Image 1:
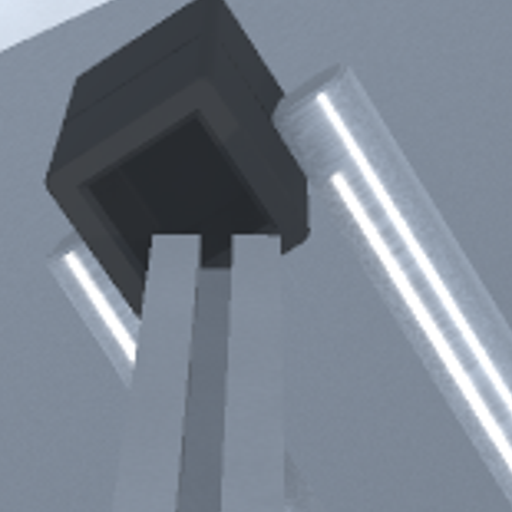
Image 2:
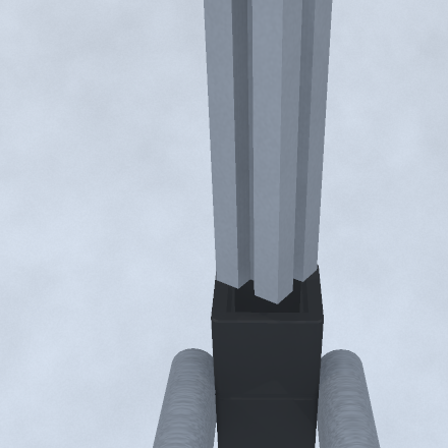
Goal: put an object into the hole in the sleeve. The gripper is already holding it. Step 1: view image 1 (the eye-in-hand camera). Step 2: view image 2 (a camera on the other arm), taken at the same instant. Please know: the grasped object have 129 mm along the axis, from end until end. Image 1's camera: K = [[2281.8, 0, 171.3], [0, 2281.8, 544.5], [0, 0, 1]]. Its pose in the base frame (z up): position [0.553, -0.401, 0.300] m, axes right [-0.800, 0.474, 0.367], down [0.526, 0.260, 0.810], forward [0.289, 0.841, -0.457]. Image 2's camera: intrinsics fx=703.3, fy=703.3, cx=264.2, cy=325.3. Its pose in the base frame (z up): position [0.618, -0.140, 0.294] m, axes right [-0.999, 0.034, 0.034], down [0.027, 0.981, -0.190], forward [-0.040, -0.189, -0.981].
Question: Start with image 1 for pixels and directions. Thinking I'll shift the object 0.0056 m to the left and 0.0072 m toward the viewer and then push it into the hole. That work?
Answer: No. Twist the object 34° anticlockwise, as seen from its back end. Then make that move, and guide it straight in.
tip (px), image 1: (216, 295)
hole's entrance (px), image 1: (177, 207)
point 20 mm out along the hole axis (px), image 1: (171, 260)
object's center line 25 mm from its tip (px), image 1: (211, 372)
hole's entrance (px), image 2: (267, 289)
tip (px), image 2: (267, 274)
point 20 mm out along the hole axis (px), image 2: (268, 210)
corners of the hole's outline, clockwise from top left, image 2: (233, 269), (301, 270), (304, 310), (230, 309)
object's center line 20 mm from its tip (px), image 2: (267, 186)
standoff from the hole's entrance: 0.0099 m
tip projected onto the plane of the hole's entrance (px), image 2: (266, 313)
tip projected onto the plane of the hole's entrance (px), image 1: (217, 268)
